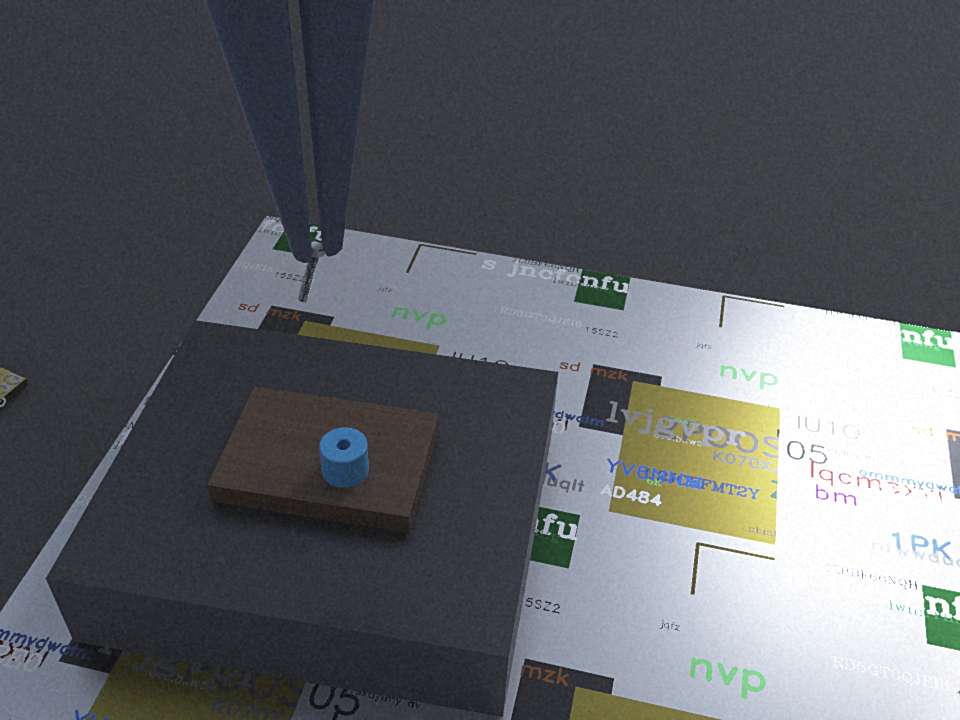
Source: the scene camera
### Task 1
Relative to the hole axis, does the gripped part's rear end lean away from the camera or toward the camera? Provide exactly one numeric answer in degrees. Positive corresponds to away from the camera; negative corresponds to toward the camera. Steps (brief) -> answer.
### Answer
Tip at [302, 300]
10 mm back along its center line: [309, 273]
If it were straight, that would be at [299, 274]
The difference has a component of 1.6 px away from the camera
At about 2.09 px/mm, that's 1.6 / 2.09 = 0.8 mm
Its rear end leans asin(0.8 / 10) = 5° that way, so its tip points toward the camera
Final answer: 5
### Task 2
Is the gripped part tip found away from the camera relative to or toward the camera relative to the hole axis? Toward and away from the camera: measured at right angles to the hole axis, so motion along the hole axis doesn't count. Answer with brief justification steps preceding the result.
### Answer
Tip at [302, 300], hole at [343, 444]
Gap along the axis ≈ 58.3 mm
Pushed straight in, it lands at [317, 431]
Its miss has a component of 15.9 px away from the camera
Scale that way ≈ 2.16 px/mm
Offset = 15.9 / 2.16 = 7.4 mm
Final answer: away
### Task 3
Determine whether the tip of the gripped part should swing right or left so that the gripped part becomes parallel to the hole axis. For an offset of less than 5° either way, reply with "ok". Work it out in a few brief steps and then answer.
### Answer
Tip at [302, 300]
10 mm back along its center line: [309, 273]
If it were straight, that would be at [299, 274]
The difference has a component of 10.3 px right
At about 3.41 px/mm, that's 10.3 / 3.41 = 3.0 mm
Its rear end leans asin(3.0 / 10) = 17° that way, so its tip points left
Final answer: right
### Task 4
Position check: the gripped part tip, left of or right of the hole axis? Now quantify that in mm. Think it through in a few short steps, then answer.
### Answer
Tip at [302, 300], hole at [343, 444]
Gap along the axis ≈ 58.3 mm
Pushed straight in, it lands at [317, 431]
Its miss has a component of 24.1 px left
Scale that way ≈ 2.97 px/mm
Offset = 24.1 / 2.97 = 8.1 mm
Final answer: left, 8.1 mm
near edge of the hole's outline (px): [343, 449]
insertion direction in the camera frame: [-0.04, 0.72, 0.69]
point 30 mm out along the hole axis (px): [337, 380]
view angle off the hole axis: 42°
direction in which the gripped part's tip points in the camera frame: [-0.32, 0.77, 0.56]
